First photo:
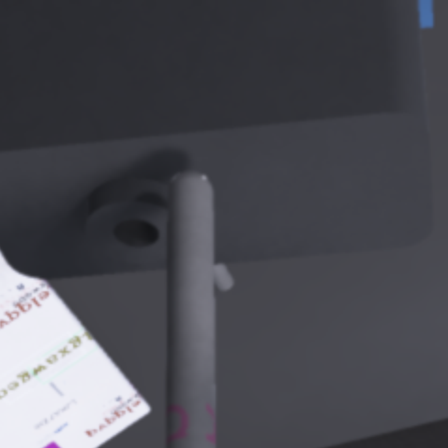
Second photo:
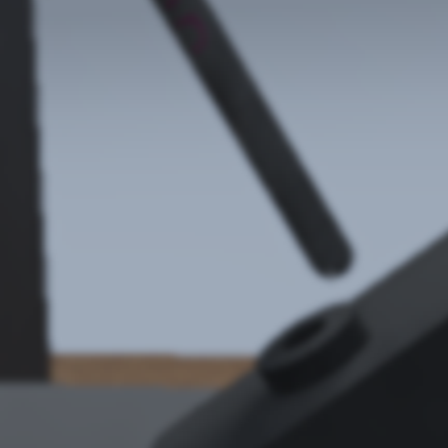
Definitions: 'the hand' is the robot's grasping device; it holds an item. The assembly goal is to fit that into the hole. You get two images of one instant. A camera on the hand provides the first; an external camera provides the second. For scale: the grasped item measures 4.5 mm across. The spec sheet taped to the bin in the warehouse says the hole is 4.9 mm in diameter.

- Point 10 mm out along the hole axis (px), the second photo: (249, 247)
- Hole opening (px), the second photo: (304, 335)
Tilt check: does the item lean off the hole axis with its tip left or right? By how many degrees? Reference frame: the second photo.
Left, 1°
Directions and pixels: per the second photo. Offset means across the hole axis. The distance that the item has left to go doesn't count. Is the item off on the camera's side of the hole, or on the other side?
the other side
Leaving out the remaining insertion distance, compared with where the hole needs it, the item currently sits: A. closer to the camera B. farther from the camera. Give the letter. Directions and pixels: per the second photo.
B
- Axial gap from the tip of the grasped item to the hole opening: 0.2 mm
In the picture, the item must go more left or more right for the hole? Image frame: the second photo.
More left
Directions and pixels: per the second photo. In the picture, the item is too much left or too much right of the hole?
Too much right
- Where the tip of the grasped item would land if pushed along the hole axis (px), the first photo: (190, 174)
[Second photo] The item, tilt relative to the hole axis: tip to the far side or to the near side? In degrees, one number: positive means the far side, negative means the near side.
1
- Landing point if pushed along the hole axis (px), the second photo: (343, 276)
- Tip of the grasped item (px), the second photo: (342, 275)
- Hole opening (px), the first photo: (136, 233)
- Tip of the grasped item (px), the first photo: (190, 175)
